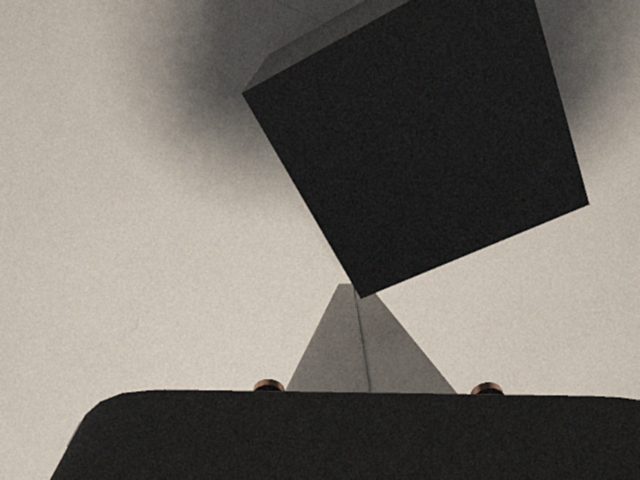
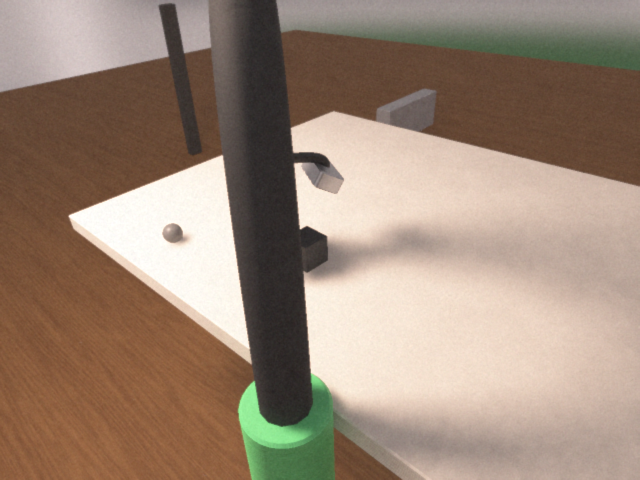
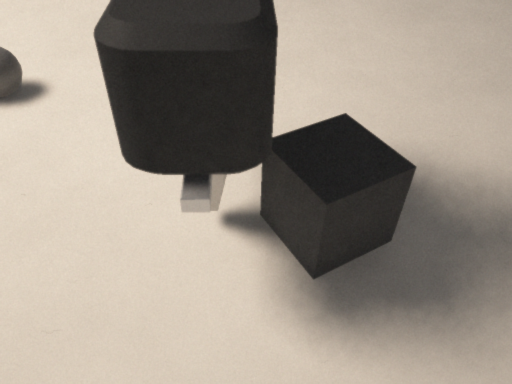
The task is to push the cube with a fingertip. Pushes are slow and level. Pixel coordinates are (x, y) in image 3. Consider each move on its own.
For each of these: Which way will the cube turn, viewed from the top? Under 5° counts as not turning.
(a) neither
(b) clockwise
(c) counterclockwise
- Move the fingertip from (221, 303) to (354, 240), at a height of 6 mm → c
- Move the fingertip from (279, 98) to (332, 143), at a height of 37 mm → b
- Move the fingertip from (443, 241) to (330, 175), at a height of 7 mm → c
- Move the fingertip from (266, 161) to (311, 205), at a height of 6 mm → a
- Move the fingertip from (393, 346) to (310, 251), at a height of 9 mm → b
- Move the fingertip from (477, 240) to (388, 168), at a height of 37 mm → c
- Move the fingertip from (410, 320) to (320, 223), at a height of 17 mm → b
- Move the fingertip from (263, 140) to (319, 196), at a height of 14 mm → a
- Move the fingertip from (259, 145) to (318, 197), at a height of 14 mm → a
